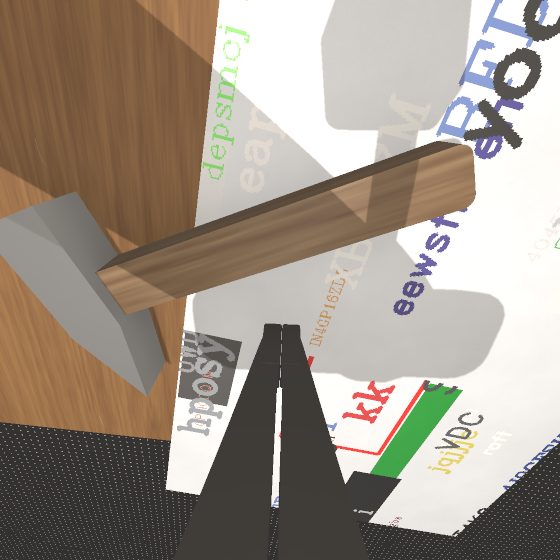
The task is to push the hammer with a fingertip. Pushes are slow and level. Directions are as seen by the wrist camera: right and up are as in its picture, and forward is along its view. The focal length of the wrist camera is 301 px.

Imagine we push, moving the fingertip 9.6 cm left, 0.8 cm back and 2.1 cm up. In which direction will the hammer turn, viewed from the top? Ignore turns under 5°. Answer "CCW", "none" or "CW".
none

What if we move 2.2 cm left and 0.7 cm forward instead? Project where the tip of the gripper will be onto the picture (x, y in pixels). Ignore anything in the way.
(244, 333)
